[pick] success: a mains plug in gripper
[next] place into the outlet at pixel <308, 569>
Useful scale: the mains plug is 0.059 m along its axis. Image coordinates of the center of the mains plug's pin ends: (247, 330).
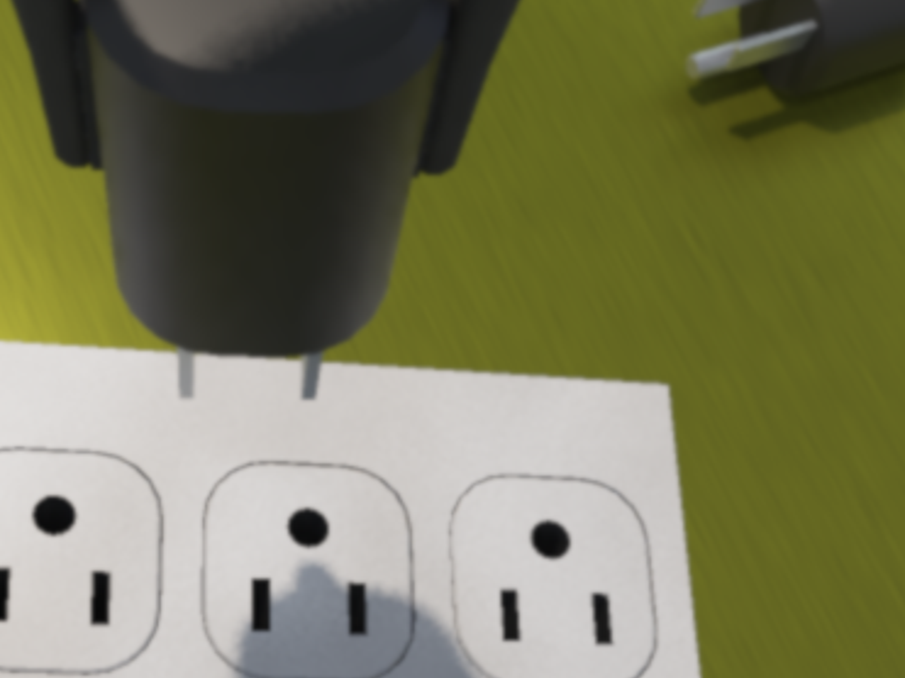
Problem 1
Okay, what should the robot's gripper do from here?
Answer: Tilt the mains plug's tail end 5.6° right and 2.7° away from the camera, pivoting on its bottom. Move the mains plug 17 mm right and 5 mm toward the camera. Then slide it straight in.
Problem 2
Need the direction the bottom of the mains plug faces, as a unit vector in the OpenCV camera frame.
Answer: [-0.05, 0.36, 0.93]
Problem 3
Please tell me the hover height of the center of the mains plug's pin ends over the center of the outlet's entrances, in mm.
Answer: 44 mm
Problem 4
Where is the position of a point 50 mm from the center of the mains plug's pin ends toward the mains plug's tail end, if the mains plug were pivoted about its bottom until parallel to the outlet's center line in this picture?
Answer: (334, 21)
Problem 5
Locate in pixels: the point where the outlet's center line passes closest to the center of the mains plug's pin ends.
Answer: (380, 430)
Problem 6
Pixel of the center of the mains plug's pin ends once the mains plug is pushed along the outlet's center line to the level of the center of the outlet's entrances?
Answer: (202, 487)
